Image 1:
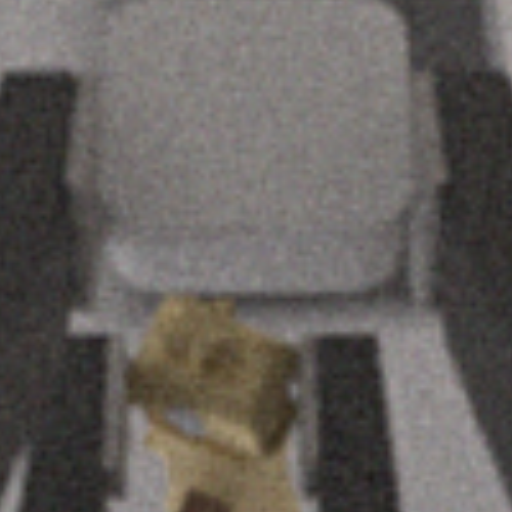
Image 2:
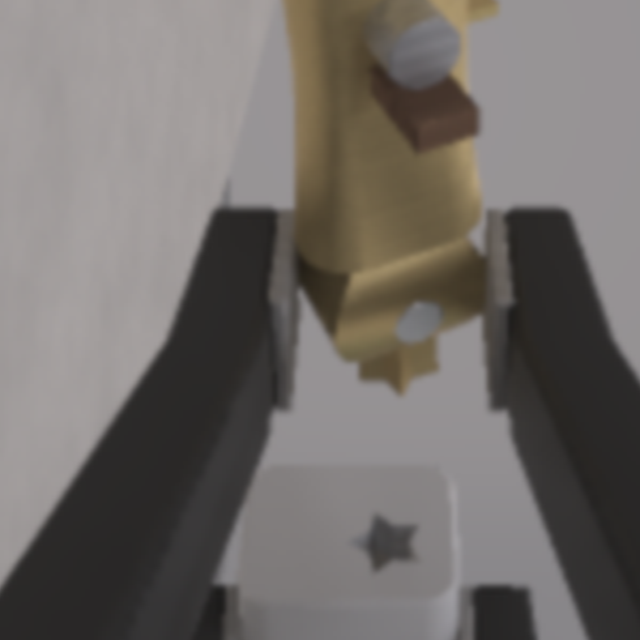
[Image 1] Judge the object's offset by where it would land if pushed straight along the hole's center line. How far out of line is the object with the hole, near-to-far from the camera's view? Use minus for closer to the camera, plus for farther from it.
-1.4 mm
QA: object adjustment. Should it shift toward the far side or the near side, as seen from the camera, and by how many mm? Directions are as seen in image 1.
Far side, 1.4 mm
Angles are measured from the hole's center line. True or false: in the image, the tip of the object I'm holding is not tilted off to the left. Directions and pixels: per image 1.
False
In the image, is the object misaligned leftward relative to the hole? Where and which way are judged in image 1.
Yes
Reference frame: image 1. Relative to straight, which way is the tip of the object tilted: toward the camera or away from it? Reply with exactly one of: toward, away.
away
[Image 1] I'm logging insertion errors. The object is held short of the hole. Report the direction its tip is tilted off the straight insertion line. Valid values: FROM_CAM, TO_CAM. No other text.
FROM_CAM
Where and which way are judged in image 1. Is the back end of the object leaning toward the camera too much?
Yes
